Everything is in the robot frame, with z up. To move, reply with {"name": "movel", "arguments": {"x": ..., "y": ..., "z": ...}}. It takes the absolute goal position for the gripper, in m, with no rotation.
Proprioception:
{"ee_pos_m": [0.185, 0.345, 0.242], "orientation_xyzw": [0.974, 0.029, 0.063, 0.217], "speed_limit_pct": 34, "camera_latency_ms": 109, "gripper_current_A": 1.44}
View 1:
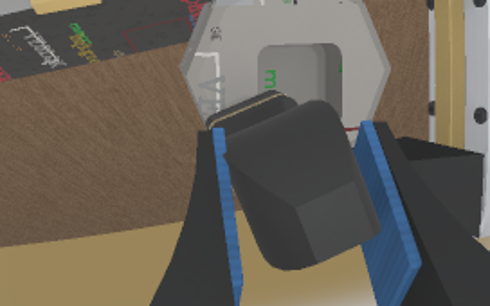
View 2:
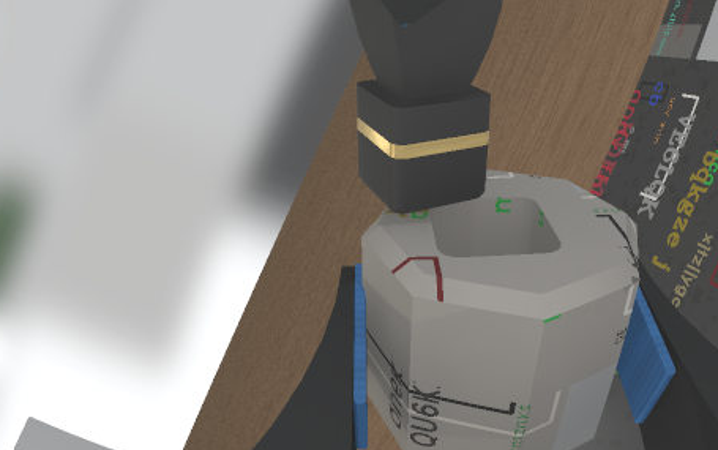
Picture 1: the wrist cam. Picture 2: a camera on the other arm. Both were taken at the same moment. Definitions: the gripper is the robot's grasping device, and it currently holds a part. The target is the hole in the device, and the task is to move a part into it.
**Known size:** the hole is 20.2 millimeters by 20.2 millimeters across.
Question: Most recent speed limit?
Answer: 34%
